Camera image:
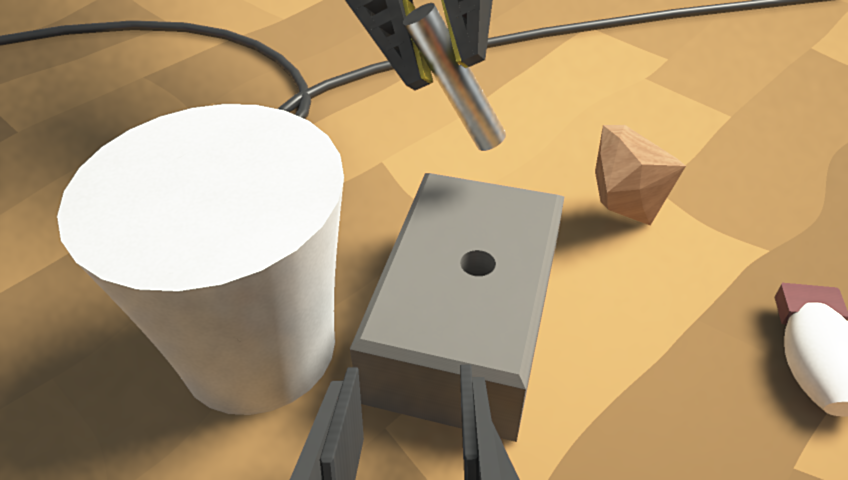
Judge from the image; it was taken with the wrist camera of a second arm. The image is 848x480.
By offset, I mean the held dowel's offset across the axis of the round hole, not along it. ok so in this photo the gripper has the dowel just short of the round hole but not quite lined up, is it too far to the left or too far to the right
too far to the right

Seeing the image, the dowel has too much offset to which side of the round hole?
The right

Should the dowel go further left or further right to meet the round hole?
left

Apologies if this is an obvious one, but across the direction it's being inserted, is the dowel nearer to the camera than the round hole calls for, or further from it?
further

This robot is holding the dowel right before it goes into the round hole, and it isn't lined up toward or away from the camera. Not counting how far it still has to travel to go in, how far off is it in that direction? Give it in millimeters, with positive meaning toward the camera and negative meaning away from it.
-28.6 mm

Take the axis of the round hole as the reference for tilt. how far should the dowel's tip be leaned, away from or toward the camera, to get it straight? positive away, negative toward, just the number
+2°

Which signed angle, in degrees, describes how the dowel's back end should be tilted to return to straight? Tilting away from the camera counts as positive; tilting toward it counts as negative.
-2°

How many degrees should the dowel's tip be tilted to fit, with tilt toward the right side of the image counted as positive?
-29°

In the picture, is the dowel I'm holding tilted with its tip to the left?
No

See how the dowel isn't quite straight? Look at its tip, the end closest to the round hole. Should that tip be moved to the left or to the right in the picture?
Left
